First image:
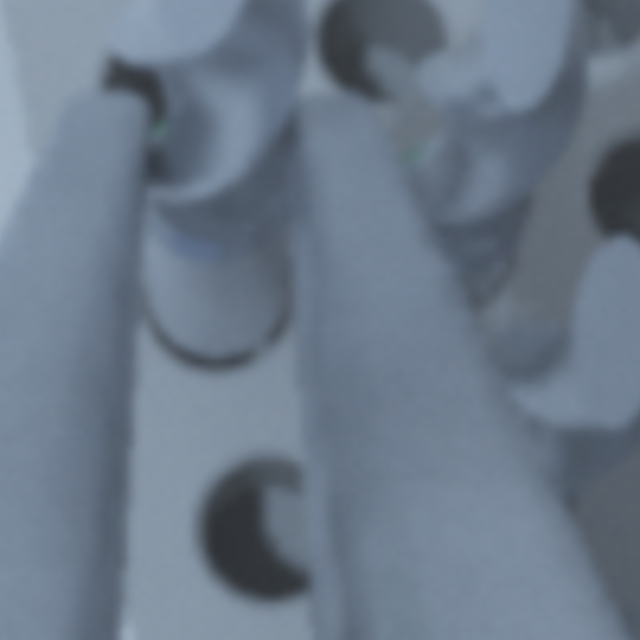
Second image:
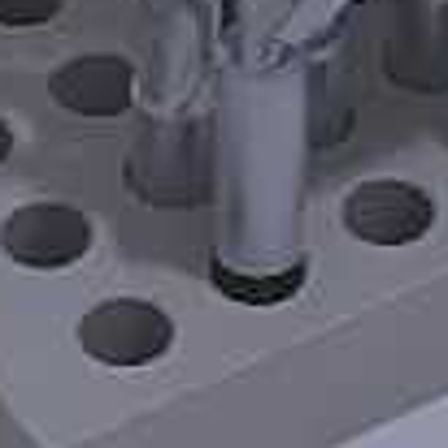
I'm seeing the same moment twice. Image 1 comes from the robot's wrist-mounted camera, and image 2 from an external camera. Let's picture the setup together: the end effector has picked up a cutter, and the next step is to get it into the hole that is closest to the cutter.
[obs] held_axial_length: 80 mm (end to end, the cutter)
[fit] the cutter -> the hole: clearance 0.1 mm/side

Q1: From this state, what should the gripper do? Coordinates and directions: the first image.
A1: It's lined up and straight, so guide it straight in.
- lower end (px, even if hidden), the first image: (217, 291)
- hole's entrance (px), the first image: (218, 298)
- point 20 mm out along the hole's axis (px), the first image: (217, 244)
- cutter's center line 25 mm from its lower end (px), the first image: (215, 217)
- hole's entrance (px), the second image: (257, 267)
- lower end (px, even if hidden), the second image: (258, 249)
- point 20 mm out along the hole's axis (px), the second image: (259, 155)
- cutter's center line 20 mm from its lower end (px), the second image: (260, 137)
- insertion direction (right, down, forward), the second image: [0.02, 0.62, 0.78]
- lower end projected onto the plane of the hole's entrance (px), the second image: (258, 267)
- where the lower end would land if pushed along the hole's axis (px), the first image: (218, 299)

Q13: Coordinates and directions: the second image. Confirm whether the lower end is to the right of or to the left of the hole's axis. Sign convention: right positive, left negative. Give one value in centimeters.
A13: 0.0
